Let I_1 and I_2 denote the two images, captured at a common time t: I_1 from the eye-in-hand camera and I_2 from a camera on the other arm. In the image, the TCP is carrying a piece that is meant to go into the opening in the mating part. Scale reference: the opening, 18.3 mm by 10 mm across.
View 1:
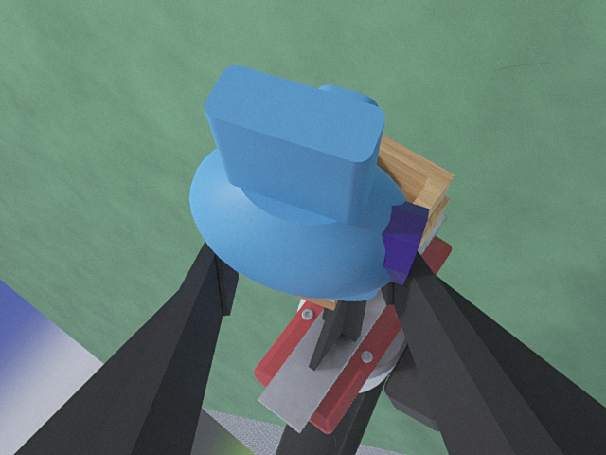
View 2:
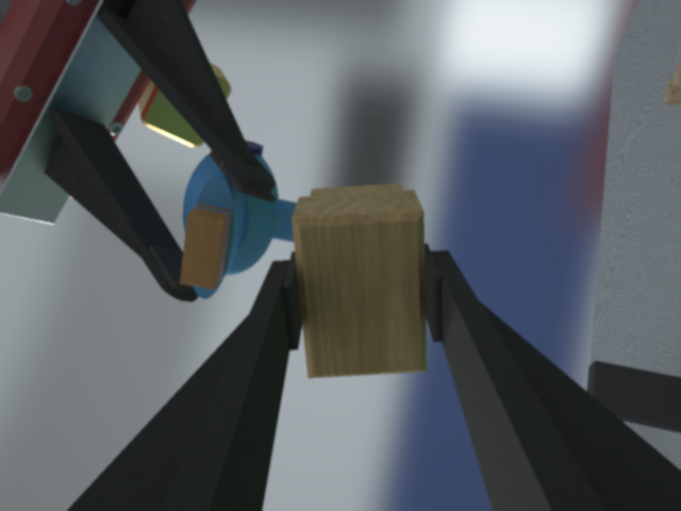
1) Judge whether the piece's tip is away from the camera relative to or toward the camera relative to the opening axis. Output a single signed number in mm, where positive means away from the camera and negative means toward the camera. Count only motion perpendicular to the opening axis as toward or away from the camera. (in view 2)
+13.5
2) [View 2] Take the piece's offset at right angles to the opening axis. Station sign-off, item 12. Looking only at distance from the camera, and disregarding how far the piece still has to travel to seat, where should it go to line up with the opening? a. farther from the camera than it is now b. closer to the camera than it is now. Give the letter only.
b
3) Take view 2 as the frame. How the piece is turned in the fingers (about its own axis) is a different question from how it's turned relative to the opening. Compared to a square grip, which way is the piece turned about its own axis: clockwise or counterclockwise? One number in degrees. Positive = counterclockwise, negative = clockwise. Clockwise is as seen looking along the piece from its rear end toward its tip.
-25
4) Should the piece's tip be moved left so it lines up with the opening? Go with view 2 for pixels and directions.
No
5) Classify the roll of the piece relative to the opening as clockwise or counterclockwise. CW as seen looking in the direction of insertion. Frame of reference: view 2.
Counterclockwise
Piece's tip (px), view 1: (305,283)
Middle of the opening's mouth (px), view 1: (387,174)
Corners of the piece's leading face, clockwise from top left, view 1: (280,257), (343,279), (332,310), (267,286)
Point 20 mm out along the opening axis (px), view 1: (400,125)
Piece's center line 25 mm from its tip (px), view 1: (302,238)
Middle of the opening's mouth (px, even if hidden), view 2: (359,247)
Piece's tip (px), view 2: (200,254)
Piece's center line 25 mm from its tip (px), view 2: (223,221)
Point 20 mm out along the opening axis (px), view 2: (357,220)
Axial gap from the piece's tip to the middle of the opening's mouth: 0.7 mm
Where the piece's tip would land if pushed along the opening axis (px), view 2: (199,255)
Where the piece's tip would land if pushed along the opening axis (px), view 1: (305,283)
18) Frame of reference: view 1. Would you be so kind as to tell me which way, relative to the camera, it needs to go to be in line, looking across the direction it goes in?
Away from the camera
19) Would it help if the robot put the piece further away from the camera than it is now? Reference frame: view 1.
Yes
